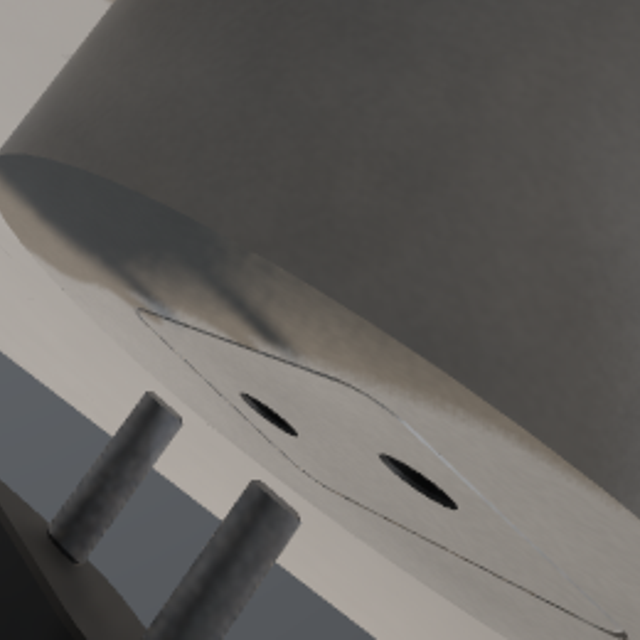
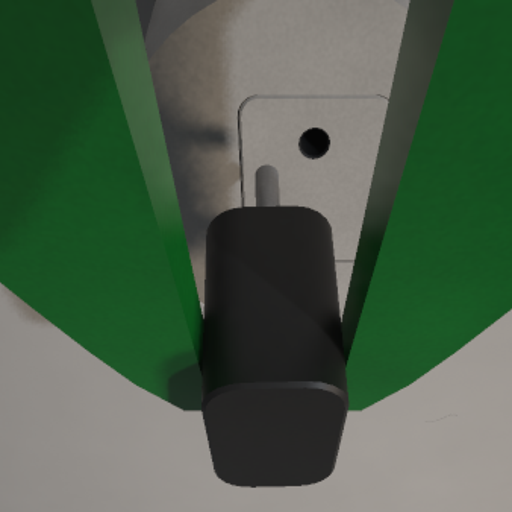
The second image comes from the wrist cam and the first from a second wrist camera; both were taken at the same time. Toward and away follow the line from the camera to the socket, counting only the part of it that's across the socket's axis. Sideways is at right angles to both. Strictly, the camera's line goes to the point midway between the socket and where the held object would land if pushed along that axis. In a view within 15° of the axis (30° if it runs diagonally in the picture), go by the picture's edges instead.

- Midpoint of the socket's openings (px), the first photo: (335, 444)
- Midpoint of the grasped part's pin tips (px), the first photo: (217, 445)
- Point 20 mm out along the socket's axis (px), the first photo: (224, 638)
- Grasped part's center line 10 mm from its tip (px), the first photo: (153, 535)
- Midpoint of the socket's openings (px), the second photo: (311, 189)
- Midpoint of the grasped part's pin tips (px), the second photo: (267, 214)
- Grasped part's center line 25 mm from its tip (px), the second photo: (270, 311)
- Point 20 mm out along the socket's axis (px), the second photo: (315, 249)
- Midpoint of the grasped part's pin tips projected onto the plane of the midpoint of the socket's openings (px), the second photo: (267, 191)
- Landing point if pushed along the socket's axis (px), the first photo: (260, 375)
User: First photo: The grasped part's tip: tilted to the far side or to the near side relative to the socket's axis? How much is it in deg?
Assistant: Near side, 7.2°
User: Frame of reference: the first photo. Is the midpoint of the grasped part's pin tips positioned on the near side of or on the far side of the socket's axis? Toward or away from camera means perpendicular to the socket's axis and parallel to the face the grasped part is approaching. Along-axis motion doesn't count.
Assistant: Near side
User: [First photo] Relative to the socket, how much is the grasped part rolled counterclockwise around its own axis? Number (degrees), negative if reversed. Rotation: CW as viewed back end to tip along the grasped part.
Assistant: 0.0
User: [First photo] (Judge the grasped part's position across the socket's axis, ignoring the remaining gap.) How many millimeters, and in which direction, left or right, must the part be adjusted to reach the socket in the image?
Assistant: 7.7 mm, right
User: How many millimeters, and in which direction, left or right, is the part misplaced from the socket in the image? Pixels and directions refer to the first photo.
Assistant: 7.7 mm, left
